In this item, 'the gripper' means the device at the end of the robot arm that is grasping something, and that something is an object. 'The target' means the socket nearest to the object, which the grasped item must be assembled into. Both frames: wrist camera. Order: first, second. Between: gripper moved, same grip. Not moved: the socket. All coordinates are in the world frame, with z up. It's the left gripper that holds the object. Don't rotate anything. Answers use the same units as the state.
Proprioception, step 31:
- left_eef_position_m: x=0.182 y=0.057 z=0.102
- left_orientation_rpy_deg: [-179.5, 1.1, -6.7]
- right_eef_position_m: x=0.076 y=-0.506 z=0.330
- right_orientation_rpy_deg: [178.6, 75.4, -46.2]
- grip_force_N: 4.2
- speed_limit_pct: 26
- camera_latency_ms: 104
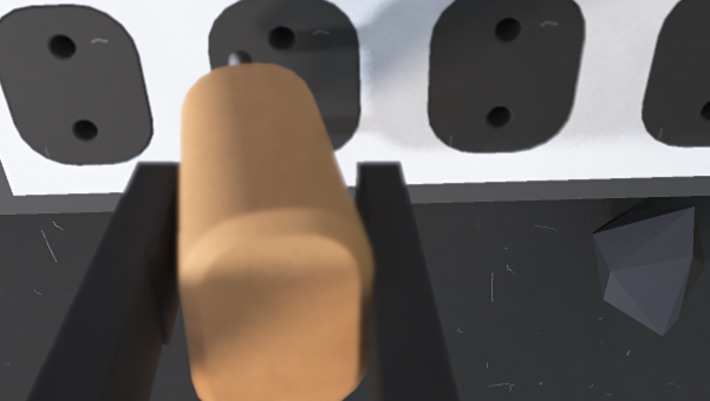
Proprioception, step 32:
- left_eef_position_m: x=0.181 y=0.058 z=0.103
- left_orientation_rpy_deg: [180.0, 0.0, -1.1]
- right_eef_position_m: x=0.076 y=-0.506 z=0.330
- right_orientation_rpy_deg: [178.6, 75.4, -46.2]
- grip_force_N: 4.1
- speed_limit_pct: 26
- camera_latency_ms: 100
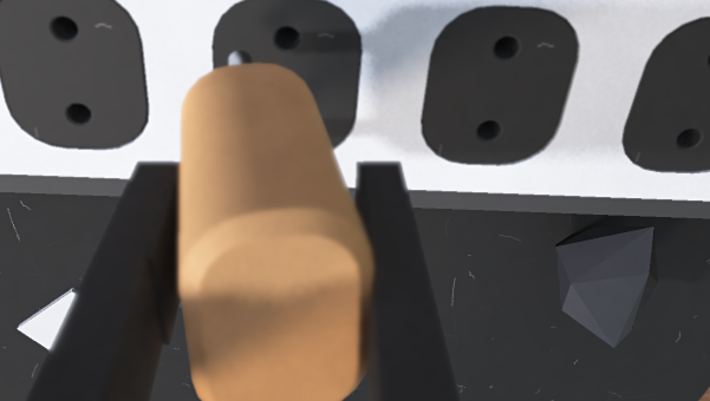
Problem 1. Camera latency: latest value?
100 ms

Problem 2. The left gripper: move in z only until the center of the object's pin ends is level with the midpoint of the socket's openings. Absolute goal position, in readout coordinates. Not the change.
x=0.181 y=0.058 z=0.094

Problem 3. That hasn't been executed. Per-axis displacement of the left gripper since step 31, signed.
x=-0.001 y=0.001 z=0.001
